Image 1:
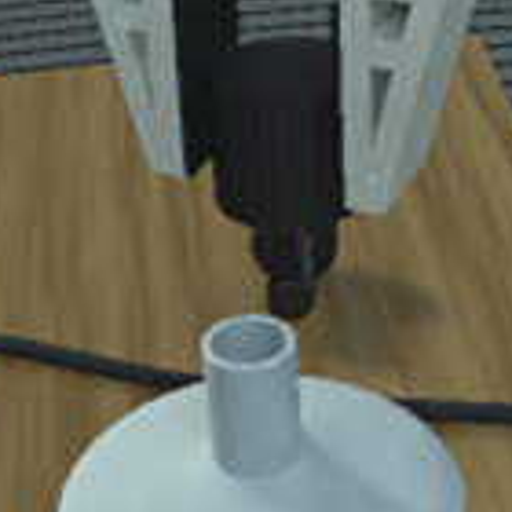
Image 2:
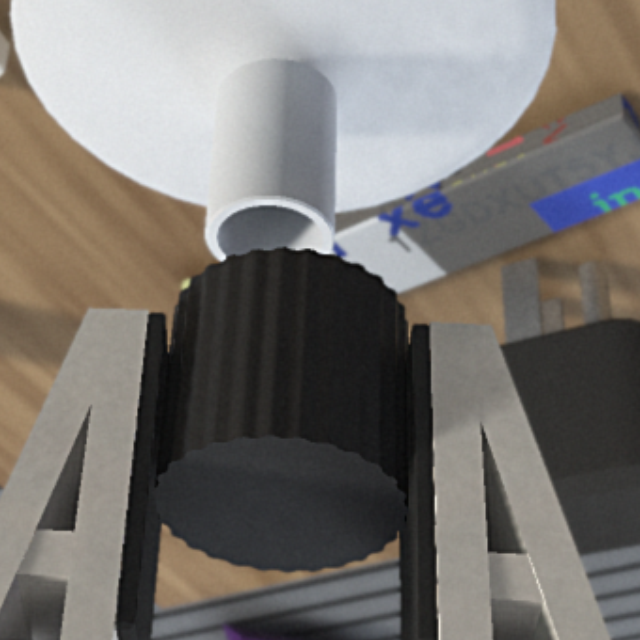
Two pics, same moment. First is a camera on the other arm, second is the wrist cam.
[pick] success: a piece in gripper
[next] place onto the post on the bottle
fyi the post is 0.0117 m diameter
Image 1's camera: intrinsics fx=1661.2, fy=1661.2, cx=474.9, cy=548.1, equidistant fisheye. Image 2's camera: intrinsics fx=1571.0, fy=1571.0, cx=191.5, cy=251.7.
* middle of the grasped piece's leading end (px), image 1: [291, 194]
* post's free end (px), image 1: [248, 341]
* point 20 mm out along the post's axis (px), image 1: [239, 200]
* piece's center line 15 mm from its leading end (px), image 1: [287, 81]
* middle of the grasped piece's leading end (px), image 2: [290, 323]
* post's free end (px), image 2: [269, 239]
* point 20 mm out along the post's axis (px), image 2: [260, 428]
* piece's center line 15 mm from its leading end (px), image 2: [280, 486]
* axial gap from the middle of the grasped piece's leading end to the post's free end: 1.61 cm
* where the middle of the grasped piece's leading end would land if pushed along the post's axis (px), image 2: [296, 171]
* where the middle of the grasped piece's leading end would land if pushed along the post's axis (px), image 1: [296, 304]

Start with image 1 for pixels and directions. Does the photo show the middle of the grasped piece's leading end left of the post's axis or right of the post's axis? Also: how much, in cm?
right, 0.62 cm

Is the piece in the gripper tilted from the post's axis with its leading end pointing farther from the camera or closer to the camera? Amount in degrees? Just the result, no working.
closer, 2°

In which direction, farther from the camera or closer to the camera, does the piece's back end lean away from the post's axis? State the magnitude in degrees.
farther, 2°

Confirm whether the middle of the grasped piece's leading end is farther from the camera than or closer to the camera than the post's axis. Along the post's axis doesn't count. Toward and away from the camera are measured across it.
farther

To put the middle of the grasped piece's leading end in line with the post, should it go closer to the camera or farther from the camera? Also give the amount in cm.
closer, 0.74 cm
